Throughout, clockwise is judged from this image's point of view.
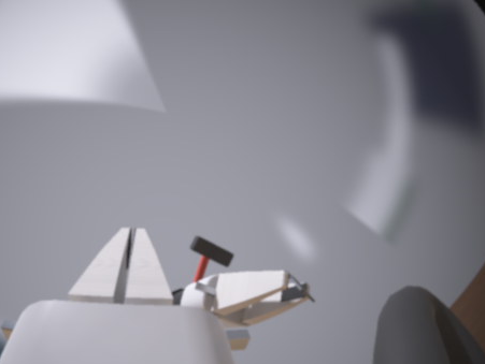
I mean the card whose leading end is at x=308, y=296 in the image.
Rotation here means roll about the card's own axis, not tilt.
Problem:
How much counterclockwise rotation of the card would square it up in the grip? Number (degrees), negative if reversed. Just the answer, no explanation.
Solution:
11
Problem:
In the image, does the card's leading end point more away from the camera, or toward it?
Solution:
toward
